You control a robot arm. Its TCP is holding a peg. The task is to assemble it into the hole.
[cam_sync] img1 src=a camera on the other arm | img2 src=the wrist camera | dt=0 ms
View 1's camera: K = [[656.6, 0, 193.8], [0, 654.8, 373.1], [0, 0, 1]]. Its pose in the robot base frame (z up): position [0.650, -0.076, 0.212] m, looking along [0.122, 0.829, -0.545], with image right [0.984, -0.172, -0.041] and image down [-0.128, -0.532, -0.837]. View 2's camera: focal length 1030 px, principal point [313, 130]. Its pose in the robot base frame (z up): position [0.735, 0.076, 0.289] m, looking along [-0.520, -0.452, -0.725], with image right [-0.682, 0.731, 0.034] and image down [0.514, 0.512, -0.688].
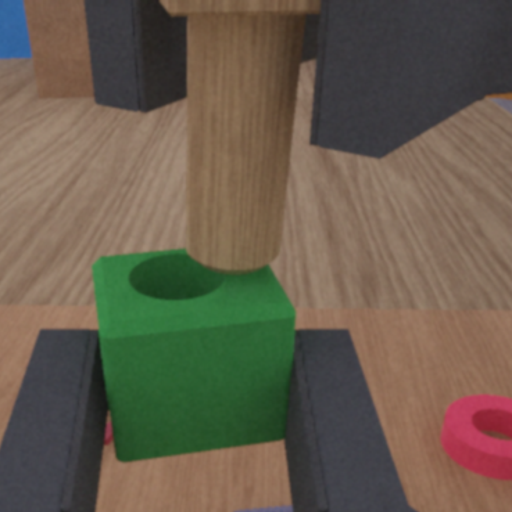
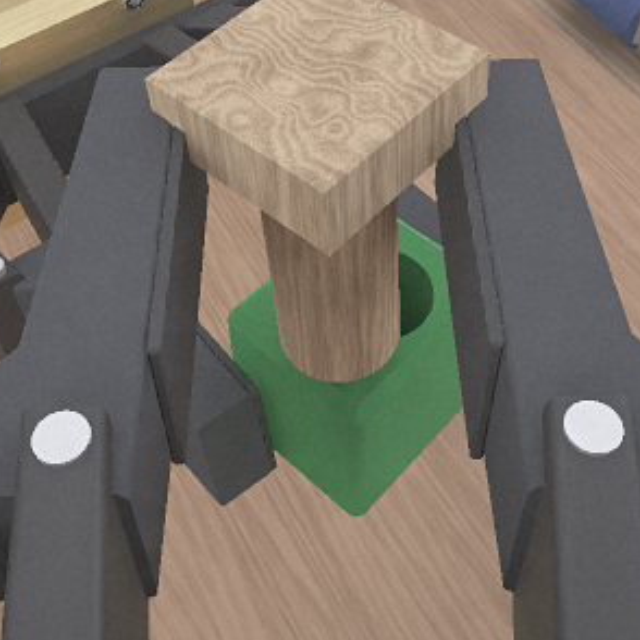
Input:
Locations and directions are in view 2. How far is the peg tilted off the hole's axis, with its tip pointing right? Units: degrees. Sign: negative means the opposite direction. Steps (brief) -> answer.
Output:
Tip at [340, 338]
50 mm back along its center line: [316, 63]
If it were straight, that would be at [339, 61]
The difference has a component of 23.0 px left
At about 9.57 px/mm, that's 23.0 / 9.57 = 2.4 mm
Its back end leans asin(2.4 / 50) = 3° that way, so its tip points right
Final answer: +3

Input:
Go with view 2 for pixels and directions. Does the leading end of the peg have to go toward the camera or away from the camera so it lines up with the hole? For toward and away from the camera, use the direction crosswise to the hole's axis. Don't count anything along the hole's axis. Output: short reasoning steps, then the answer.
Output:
View 2: tip at [340, 338], hole at [376, 292]
View 1: tip at [232, 256], hole at [177, 275]
Let g be the gap along the axis, d the offset away from view 2's camera, and s the offset to the right in view 2
s ≈ -5.0 mm
In view 2 it looks -6.5 mm out along the axis: 0.6 g + 0.8 d + 0.02 s = -6.5
In view 1 it looks 2.9 mm out along the axis: 0.88 g - 0.35 d + 0.32 s = 2.9
Solving: g = 1.5 mm, d = -9.1 mm
Final answer: Away

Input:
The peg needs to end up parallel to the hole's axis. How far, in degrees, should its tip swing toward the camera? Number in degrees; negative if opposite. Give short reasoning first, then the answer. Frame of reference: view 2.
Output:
If it were straight, the peg would be seen about 35° from end-on
It's seen about 34° from end-on
Its back end leans 35 - 34 = 1° toward the camera, so its tip points away from the camera
Final answer: +1
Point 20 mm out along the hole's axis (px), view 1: [172, 160]
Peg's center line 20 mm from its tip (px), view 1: [238, 142]
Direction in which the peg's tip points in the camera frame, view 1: [-0.02, 0.78, 0.62]
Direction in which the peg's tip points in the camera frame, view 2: [0.07, 0.72, 0.70]
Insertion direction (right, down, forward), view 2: [0.02, 0.72, 0.70]
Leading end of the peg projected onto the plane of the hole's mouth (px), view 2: [340, 344]
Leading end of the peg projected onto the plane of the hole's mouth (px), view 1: [232, 264]

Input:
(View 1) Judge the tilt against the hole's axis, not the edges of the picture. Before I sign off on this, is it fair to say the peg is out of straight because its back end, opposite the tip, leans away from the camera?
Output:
No
